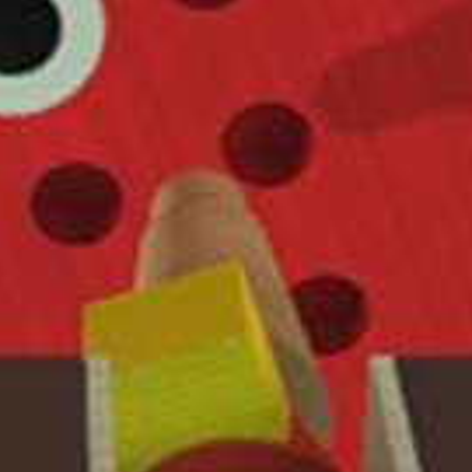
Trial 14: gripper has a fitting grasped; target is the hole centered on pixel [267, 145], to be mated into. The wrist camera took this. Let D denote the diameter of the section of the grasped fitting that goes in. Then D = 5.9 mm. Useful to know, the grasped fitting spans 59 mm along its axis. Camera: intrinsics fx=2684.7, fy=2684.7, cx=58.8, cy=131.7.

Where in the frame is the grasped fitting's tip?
(199, 211)
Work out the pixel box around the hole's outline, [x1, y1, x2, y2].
[220, 101, 314, 188]
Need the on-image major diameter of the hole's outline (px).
95 px
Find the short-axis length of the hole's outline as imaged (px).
86 px
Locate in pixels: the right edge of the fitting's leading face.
(245, 204)
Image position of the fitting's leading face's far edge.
(205, 253)
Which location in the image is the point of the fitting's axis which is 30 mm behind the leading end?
(226, 452)
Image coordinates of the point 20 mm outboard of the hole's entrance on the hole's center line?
(291, 280)
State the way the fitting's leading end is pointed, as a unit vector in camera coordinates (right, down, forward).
[0.00, -0.39, 0.92]
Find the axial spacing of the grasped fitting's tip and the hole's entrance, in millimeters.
9 mm
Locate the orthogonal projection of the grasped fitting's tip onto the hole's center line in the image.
(277, 201)
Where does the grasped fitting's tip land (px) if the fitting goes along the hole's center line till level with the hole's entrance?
(192, 154)
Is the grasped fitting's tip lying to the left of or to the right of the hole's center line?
Left
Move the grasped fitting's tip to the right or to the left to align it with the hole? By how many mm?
Right, 5 mm
